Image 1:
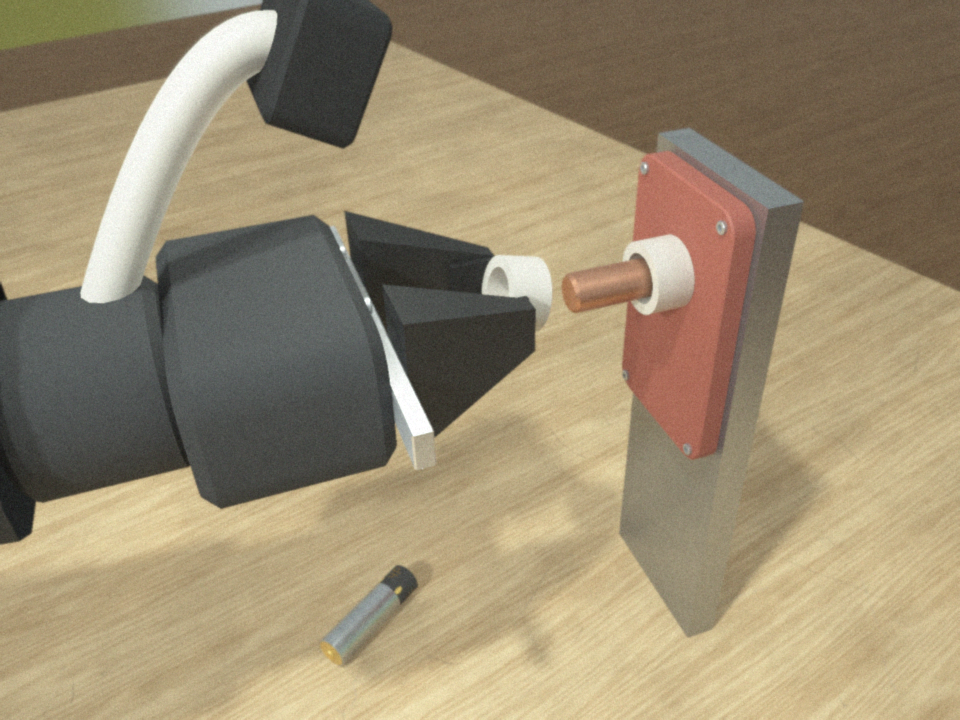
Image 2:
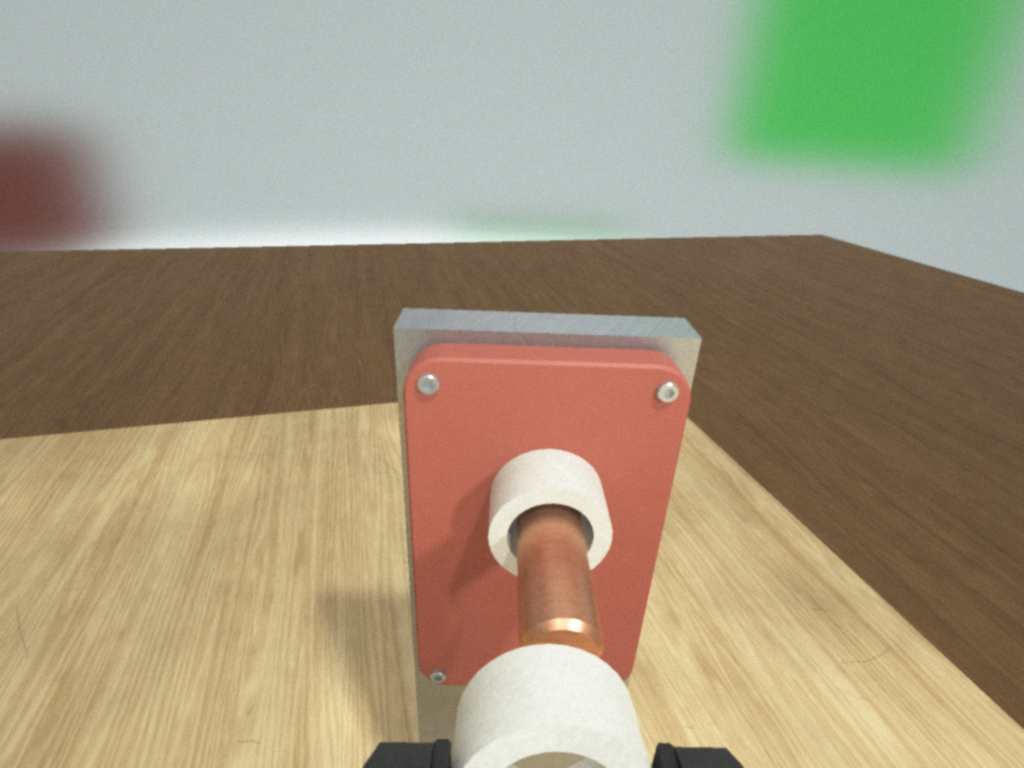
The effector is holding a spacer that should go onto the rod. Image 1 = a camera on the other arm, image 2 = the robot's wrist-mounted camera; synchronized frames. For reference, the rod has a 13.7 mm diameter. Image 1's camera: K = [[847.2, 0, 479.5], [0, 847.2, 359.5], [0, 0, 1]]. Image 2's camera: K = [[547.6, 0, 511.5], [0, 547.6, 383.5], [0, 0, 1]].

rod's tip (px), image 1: [568, 294]
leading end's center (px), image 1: [534, 294]
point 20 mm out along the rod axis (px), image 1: [512, 306]
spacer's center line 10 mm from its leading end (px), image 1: [507, 294]
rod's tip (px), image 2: [561, 654]
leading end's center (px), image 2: [545, 720]
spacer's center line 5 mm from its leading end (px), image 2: [547, 750]
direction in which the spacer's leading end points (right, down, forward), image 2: [-0.02, -0.21, 0.98]
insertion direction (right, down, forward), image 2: [-0.01, -0.46, 0.89]
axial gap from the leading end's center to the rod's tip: 10.8 mm
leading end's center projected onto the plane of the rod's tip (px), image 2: [540, 652]
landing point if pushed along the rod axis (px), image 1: [564, 288]

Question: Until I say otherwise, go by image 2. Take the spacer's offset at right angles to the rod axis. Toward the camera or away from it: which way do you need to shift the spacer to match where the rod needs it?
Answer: Away

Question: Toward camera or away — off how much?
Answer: 0.7 mm toward the camera.

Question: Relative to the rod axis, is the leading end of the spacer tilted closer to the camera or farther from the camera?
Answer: farther

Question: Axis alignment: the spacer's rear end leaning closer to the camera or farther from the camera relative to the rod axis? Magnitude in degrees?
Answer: closer, 15 deg

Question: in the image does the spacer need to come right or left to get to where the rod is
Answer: right

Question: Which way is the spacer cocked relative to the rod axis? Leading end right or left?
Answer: left

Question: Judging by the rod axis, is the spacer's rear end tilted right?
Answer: yes
